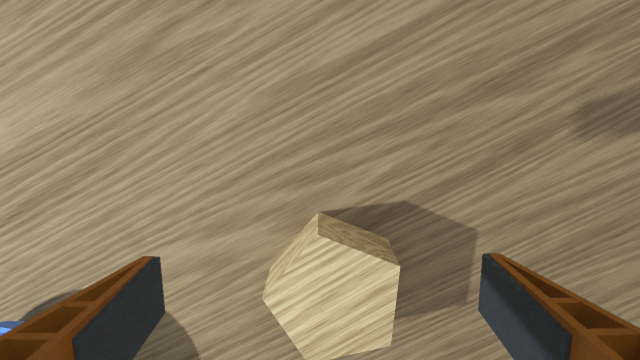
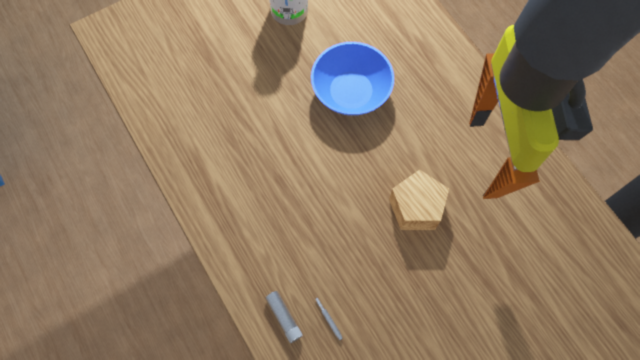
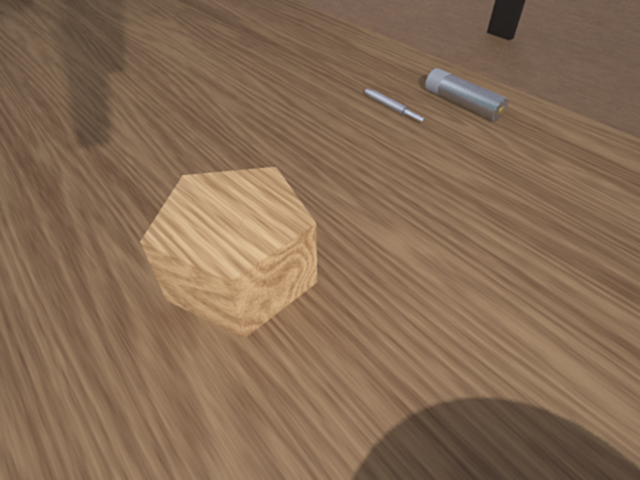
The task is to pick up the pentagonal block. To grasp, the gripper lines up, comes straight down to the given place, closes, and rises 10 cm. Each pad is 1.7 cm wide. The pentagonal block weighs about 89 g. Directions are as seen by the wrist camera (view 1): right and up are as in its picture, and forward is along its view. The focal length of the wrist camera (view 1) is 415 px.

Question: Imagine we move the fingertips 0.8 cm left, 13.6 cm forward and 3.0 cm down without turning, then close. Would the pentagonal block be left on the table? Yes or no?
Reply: Yes

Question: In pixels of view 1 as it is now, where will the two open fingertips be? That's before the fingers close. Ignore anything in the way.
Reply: (236, 278) and (379, 276)

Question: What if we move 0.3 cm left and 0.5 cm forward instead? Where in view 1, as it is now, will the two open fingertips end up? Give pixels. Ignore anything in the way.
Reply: (160, 280) and (464, 278)

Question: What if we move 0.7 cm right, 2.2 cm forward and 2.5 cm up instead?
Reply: (209, 191) and (474, 189)

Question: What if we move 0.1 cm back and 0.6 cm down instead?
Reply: (162, 305) and (480, 303)

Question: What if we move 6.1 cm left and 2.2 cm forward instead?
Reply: (2, 267) and (266, 265)
